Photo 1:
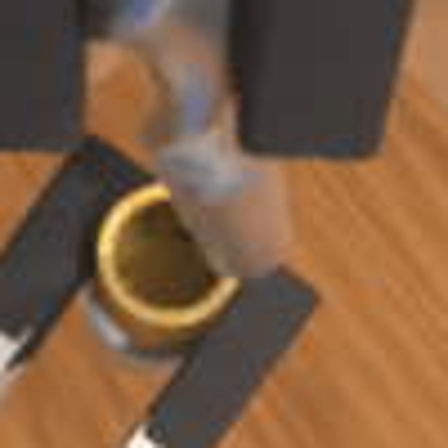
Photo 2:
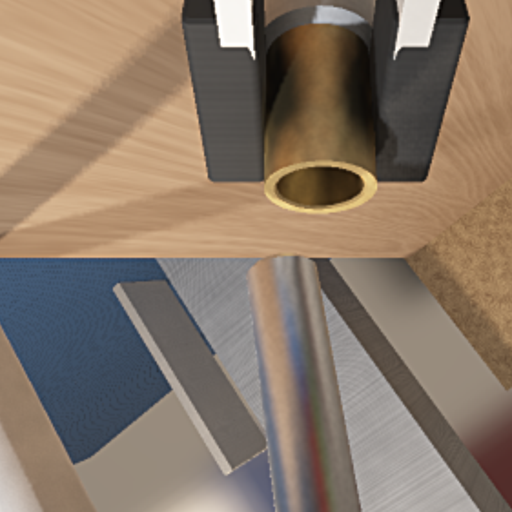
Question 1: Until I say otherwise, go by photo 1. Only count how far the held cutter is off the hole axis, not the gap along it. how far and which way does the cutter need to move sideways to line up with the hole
7.1 mm left
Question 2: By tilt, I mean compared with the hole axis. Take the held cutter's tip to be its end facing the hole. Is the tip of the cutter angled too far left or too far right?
Too far right
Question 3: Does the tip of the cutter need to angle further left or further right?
Further left
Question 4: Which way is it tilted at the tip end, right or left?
right
